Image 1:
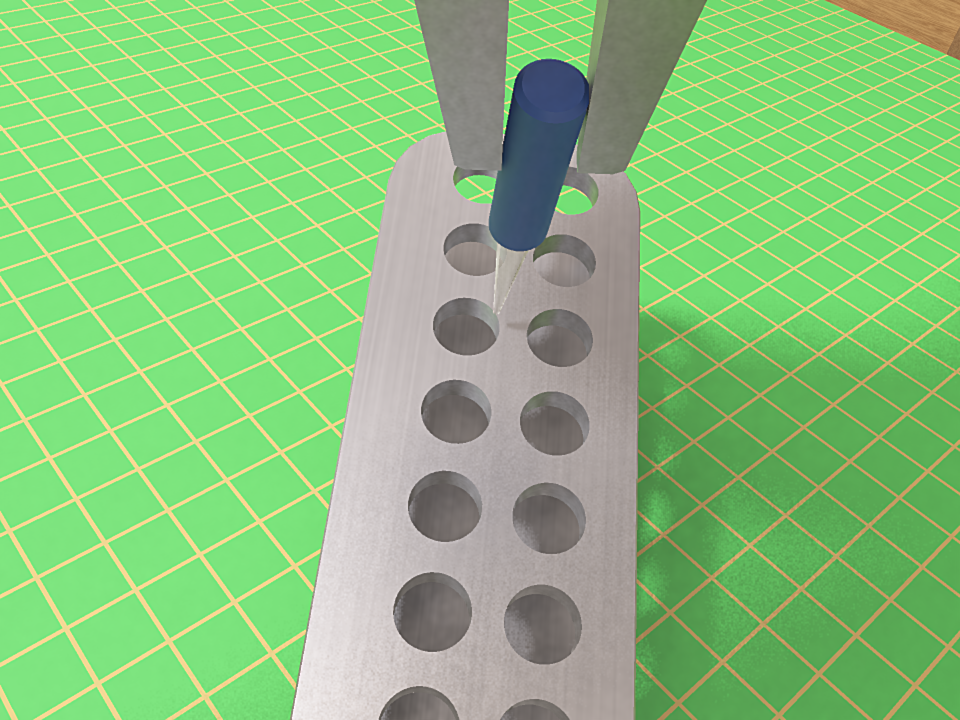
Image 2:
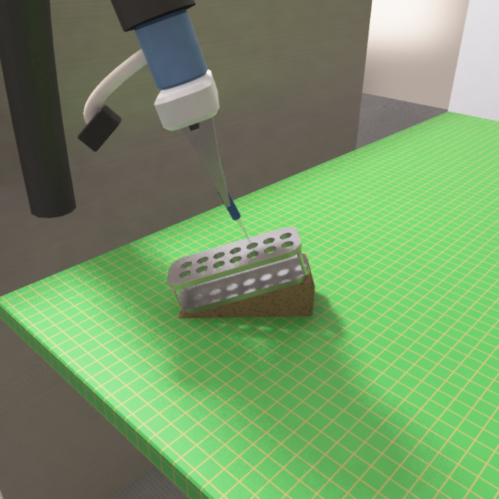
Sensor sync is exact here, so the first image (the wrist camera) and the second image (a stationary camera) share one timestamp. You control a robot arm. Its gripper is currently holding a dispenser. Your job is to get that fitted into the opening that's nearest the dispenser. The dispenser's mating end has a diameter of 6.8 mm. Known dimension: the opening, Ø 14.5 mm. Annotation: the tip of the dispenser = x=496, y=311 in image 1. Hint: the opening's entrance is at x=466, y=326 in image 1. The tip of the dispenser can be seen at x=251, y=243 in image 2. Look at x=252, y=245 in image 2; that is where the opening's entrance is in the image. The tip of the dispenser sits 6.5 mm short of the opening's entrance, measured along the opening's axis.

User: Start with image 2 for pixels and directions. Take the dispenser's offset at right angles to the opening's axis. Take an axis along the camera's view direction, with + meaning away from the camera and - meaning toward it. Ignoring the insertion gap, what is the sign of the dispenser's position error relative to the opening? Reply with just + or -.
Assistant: -
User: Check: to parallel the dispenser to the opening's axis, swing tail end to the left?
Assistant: no
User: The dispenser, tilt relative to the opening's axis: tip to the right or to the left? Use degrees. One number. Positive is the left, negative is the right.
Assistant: -8
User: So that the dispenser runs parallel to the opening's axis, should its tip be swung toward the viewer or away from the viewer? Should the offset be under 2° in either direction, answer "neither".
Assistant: neither
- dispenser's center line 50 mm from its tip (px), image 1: x=528, y=185
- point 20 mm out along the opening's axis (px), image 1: x=472, y=274
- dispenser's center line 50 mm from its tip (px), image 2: x=231, y=208
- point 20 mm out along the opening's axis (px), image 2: x=246, y=231
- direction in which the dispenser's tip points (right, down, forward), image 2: [0.42, 0.77, 0.48]
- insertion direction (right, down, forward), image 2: [0.30, 0.82, 0.49]
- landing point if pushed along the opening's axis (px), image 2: x=252, y=248
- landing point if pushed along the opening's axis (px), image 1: x=493, y=327
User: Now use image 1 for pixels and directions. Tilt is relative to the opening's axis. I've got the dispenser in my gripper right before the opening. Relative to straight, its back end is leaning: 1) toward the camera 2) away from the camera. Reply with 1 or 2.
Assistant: 1
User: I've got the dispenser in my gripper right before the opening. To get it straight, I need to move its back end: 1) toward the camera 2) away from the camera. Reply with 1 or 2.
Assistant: 2
